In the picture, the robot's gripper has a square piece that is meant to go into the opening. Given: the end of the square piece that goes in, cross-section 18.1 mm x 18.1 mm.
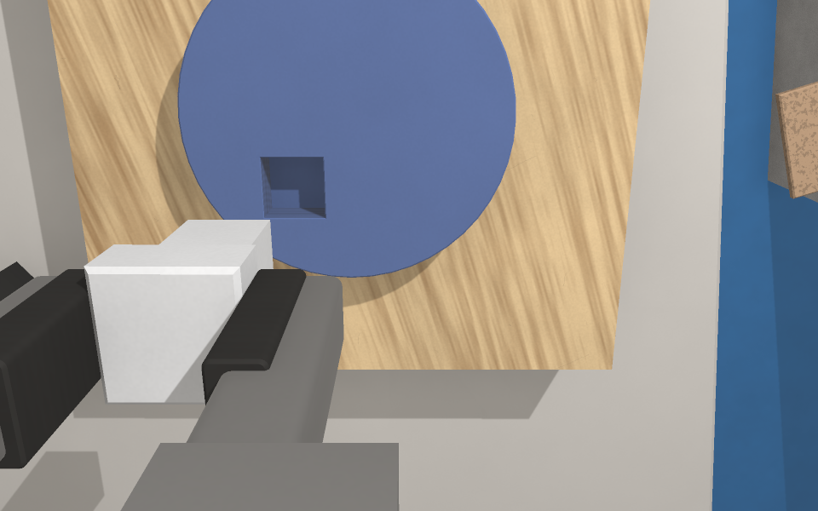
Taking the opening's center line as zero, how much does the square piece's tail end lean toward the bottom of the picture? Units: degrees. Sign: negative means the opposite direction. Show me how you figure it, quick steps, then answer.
Tip at (233, 257)
30 mm back along its center line: (193, 308)
If it were straight, that would be at (194, 309)
The difference has a component of 0.7 px toward the top of the picture
At about 5.02 px/mm, that's 0.7 / 5.02 = 0.1 mm
Its tail end leans asin(0.1 / 30) = 0° that way
Final answer: 0
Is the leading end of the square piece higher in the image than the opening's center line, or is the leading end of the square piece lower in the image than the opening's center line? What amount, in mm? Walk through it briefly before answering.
Tip at (233, 257), opening at (293, 188)
Gap along the axis ≈ 63.6 mm
Pushed straight in, it lands at (282, 192)
Its miss has a component of 3.7 px toward the bottom of the picture
Scale that way ≈ 3.13 px/mm
Offset = 3.7 / 3.13 = 1.2 mm
Final answer: 1.2 mm lower
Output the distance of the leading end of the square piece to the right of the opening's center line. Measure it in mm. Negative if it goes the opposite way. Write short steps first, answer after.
Tip at (233, 257), opening at (293, 188)
Gap along the axis ≈ 63.6 mm
Pushed straight in, it lands at (282, 192)
Its miss has a component of 10.8 px left
Scale that way ≈ 3.2 px/mm
Offset = 10.8 / 3.2 = 3.4 mm
Final answer: -3.4
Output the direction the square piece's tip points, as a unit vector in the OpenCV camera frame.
[0.01, -0.31, 0.95]
